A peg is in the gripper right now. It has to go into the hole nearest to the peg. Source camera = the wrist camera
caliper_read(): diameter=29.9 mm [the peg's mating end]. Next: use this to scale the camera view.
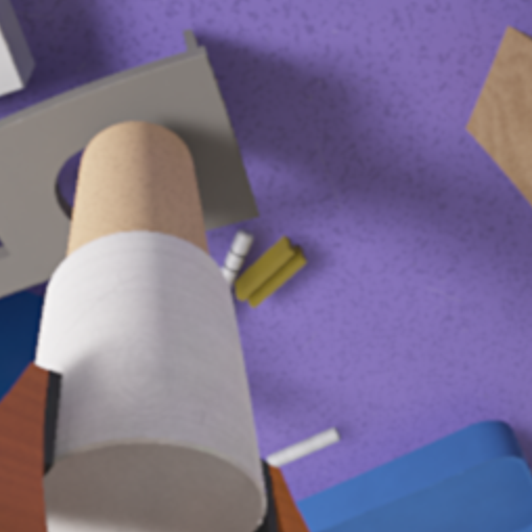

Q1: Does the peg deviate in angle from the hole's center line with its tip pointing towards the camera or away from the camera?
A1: Away

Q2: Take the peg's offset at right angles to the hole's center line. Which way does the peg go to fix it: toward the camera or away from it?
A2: Away from the camera, 9.9 mm.

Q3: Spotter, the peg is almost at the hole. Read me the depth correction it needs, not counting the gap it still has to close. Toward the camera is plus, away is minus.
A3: -9.9 mm

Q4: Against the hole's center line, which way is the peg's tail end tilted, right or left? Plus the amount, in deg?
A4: 0°

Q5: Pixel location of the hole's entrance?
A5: (107, 190)

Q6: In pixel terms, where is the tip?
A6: (137, 168)

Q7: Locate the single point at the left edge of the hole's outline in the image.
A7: (54, 189)

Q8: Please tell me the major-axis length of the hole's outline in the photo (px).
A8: 106 px

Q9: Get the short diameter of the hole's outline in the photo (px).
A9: 89 px

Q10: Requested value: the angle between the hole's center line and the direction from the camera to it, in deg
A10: 30°

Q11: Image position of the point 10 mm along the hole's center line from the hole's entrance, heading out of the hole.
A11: (106, 208)

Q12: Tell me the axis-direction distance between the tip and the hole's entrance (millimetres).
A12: 4.2 mm

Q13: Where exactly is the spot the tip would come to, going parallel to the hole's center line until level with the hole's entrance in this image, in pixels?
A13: (137, 161)
